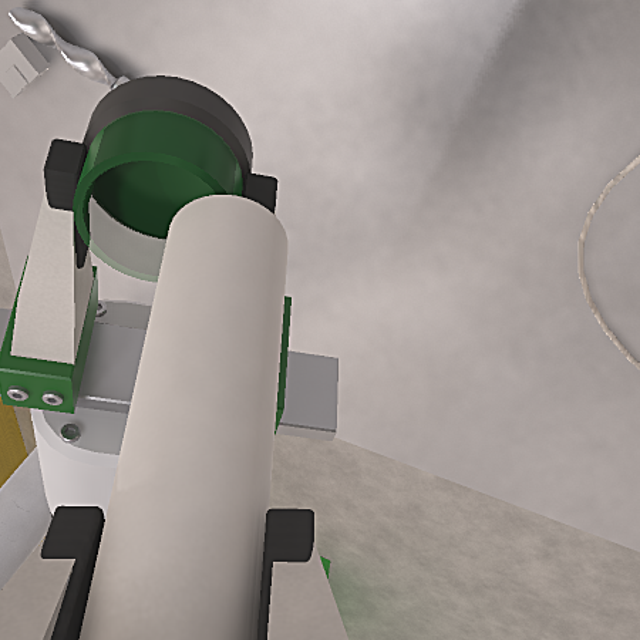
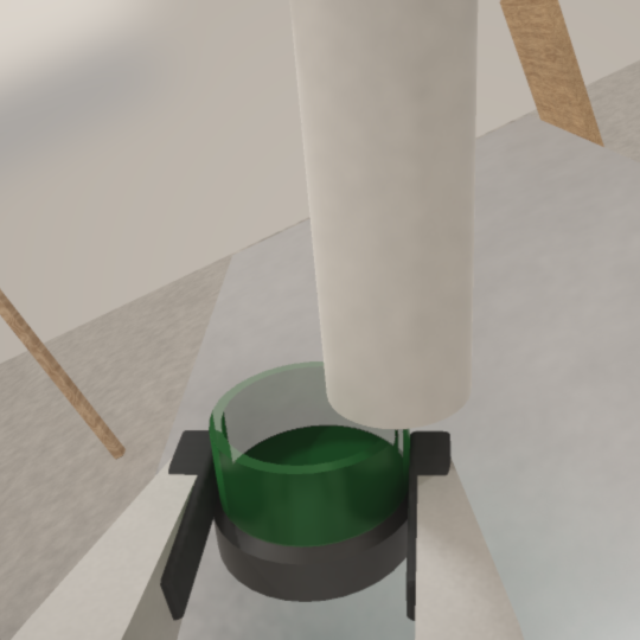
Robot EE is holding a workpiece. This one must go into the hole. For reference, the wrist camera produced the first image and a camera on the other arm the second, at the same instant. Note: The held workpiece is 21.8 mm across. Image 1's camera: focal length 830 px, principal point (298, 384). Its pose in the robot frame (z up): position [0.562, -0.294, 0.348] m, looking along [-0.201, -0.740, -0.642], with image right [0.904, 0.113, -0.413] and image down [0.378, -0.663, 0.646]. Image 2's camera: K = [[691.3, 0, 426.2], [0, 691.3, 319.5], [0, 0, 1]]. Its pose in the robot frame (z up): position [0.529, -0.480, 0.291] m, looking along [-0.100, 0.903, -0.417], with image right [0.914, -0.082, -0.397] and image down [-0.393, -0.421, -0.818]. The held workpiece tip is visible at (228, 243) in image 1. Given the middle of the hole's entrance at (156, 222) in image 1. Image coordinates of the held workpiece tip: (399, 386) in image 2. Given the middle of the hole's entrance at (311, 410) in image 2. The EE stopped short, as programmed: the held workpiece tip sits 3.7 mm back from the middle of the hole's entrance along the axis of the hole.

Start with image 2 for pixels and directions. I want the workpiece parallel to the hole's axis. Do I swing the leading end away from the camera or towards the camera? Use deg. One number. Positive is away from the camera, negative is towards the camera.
0

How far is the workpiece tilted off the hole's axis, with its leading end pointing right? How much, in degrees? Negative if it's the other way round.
1

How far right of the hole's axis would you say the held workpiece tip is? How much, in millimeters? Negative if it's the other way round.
13.5

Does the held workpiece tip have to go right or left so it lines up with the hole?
left

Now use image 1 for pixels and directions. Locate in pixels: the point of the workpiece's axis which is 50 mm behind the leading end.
(195, 471)

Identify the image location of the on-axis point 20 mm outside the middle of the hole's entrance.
(140, 298)

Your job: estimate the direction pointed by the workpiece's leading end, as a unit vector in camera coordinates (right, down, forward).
[0.04, -0.76, 0.65]

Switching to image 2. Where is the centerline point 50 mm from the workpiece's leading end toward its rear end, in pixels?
(385, 29)

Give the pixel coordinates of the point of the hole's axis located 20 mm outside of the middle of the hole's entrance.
(300, 290)

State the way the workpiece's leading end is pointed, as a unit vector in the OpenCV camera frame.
[0.01, 0.89, 0.45]

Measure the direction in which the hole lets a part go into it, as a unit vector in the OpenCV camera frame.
[0.00, 0.89, 0.45]

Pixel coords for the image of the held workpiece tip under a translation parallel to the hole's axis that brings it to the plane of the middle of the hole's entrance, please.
(399, 407)

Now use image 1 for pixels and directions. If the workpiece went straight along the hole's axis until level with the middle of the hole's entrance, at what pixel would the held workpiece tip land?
(229, 230)

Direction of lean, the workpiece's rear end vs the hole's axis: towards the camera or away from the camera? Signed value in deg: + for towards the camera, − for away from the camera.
0

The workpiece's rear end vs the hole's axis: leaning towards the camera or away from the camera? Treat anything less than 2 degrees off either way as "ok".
ok
